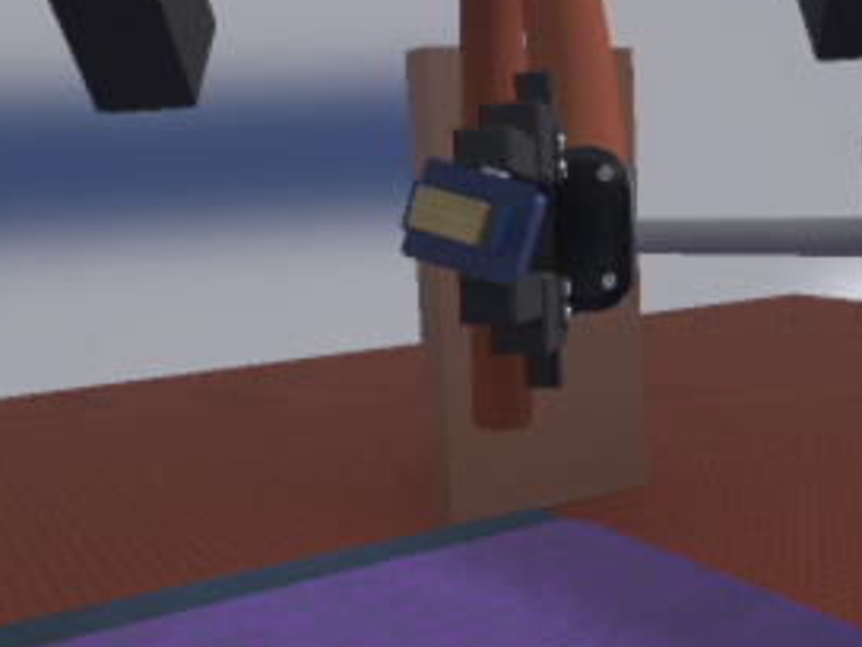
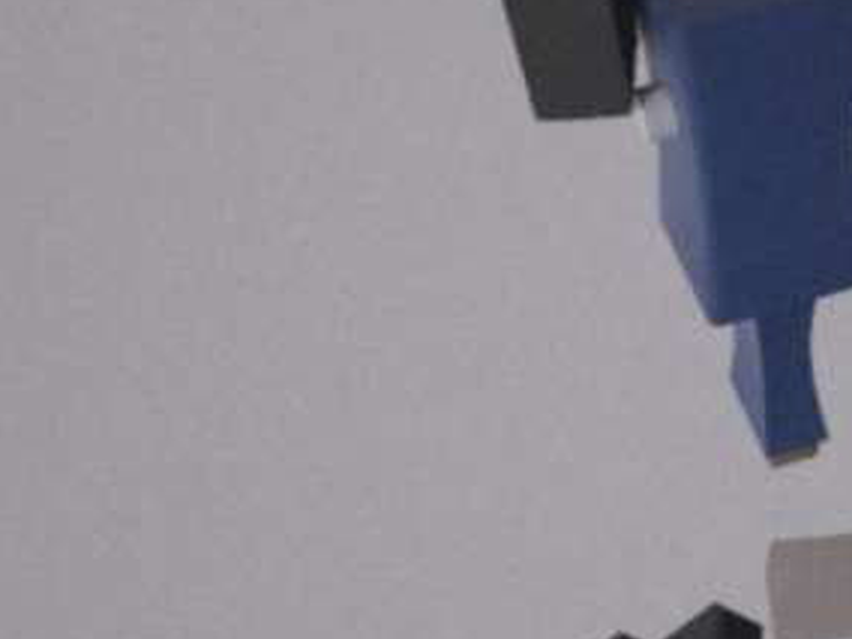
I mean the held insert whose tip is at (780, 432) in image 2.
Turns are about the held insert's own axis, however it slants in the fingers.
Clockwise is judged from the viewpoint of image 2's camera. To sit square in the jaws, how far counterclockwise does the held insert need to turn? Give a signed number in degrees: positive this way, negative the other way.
-19
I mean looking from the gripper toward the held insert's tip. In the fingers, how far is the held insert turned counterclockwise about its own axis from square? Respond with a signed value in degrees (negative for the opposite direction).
+19
